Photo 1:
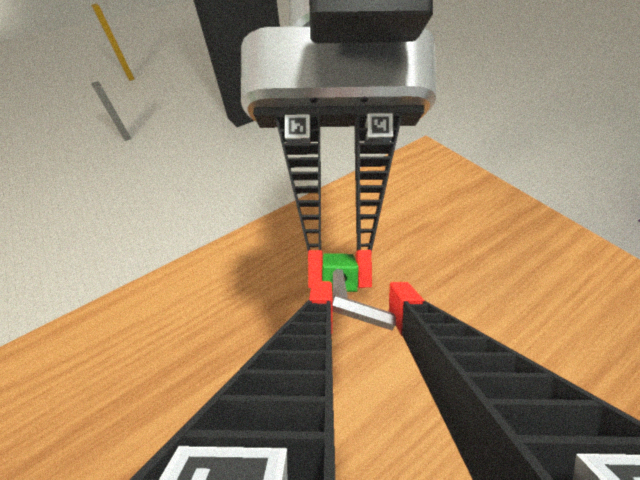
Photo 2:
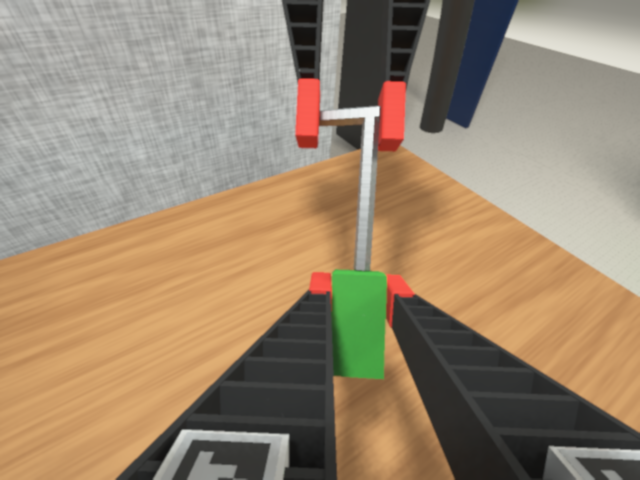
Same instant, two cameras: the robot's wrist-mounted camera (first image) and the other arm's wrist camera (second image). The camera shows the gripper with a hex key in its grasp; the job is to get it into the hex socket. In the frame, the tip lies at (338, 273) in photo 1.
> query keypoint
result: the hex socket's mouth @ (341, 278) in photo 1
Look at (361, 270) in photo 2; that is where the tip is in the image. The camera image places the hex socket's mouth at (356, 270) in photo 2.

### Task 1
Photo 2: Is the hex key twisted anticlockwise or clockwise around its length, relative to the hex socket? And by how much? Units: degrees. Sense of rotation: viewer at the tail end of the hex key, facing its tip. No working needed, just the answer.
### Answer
16° clockwise

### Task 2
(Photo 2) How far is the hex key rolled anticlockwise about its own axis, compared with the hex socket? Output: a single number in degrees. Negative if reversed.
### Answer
-16

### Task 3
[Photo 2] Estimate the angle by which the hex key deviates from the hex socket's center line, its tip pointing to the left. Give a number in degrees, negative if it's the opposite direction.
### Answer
1

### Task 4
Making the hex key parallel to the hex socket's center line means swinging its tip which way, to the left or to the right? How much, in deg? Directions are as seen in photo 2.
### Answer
1° right

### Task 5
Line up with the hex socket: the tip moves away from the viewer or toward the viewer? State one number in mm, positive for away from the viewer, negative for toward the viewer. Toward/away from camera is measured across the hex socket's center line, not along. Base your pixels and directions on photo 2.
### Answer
3.0

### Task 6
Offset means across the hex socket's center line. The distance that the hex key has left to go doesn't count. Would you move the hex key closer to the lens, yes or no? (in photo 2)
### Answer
No

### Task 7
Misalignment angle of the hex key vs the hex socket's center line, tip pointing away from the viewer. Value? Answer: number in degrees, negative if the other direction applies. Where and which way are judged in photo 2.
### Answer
3

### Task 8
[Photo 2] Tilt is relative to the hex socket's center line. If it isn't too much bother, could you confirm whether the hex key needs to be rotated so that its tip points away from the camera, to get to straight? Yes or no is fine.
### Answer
No
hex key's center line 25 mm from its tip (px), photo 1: (339, 282)
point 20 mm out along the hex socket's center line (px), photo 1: (343, 287)
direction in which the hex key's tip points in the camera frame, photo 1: [0.04, -0.09, 1.00]
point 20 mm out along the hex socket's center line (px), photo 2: (357, 227)
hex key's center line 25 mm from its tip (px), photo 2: (365, 215)
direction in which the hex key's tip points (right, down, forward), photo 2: [-0.06, 1.00, 0.01]
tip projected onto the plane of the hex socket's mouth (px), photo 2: (361, 271)
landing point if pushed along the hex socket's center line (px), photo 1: (338, 273)

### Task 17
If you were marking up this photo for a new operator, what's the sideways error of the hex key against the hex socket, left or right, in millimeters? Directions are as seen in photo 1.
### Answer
Left, 1.6 mm

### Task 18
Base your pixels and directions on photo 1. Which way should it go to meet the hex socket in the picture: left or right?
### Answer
Right
